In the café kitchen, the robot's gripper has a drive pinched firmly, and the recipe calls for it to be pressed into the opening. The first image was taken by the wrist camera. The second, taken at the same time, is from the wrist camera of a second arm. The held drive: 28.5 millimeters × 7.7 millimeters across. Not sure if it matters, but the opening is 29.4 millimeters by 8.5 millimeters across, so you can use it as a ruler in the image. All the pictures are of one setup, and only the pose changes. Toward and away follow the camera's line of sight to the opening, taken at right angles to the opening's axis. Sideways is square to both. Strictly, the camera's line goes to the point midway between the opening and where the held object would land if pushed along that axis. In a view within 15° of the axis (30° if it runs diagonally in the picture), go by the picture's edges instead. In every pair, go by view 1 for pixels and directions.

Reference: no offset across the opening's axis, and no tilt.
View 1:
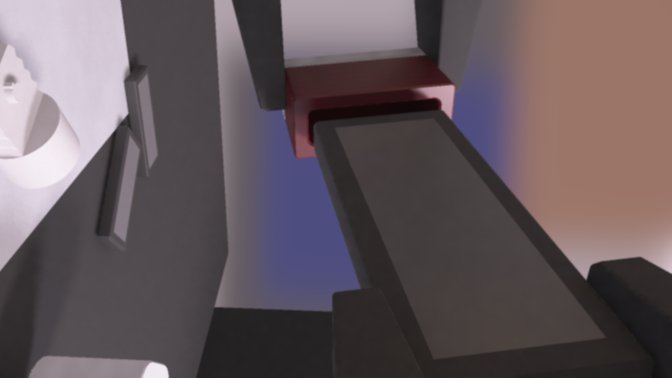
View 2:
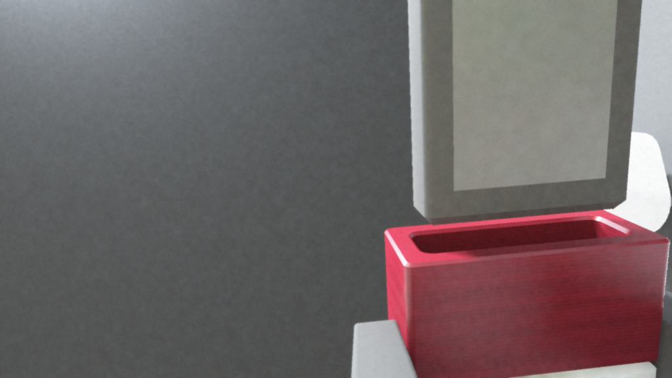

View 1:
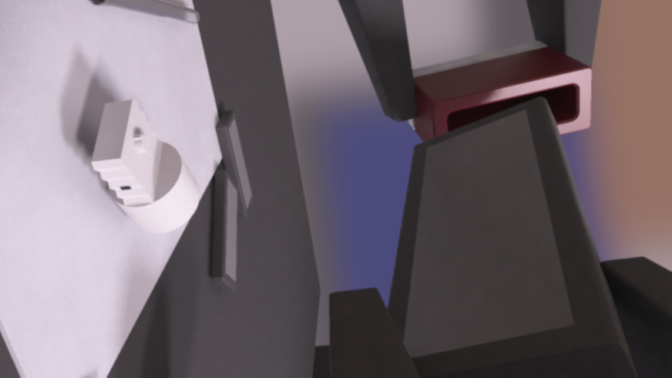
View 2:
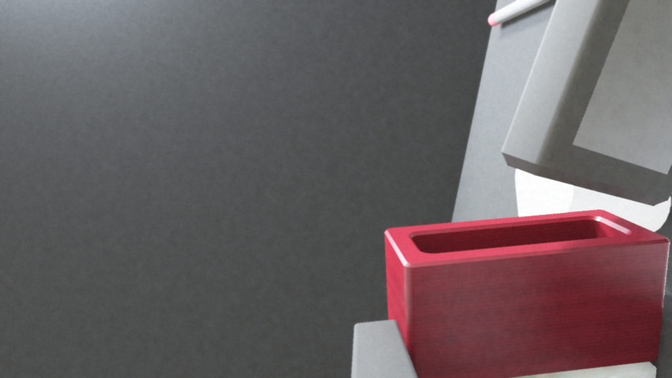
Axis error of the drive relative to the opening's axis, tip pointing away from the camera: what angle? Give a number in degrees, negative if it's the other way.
+13

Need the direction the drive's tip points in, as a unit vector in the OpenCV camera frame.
[0.28, -0.47, 0.84]

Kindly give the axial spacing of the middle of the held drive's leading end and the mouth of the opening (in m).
0.006 m

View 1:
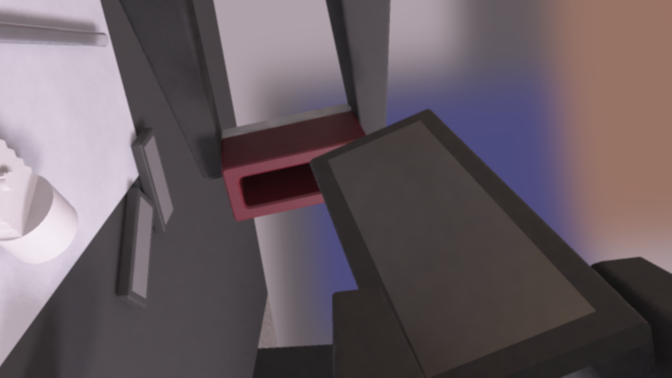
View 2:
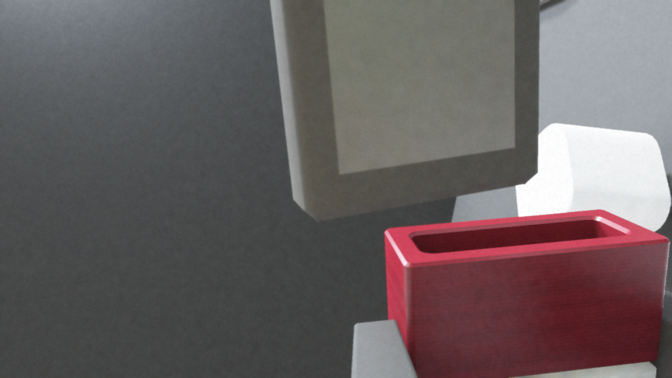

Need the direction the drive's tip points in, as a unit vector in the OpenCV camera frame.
[-0.12, -0.43, 0.90]

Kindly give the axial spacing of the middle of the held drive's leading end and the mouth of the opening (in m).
0.009 m

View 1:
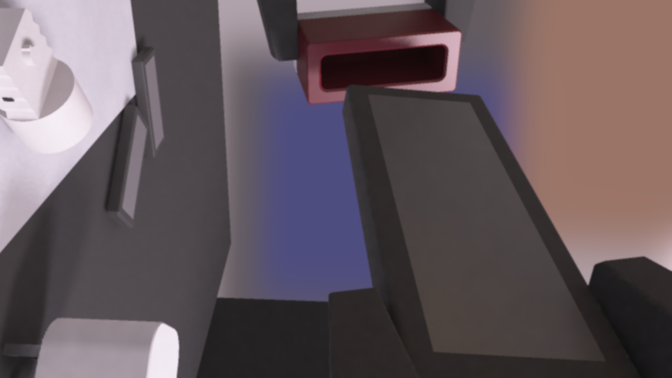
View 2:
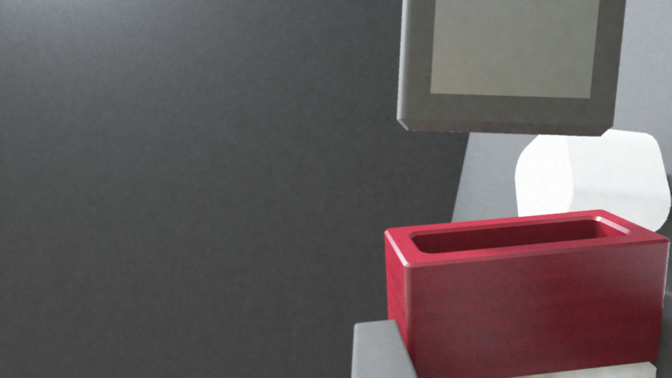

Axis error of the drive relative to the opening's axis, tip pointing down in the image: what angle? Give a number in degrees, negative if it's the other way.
-7

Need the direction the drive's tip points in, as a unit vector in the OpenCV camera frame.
[0.00, -0.59, 0.81]

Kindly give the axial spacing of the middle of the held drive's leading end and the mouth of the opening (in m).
0.014 m
